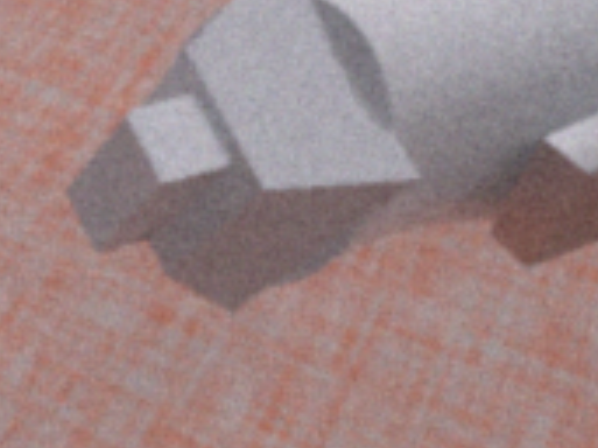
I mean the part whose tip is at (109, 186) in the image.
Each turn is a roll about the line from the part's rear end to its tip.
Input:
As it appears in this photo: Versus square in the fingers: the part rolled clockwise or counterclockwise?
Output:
clockwise
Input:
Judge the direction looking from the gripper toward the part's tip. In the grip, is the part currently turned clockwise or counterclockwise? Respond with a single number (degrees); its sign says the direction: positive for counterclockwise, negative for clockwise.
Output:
18
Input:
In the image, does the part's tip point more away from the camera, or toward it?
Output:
toward
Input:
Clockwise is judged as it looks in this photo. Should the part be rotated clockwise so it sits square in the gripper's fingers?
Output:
no
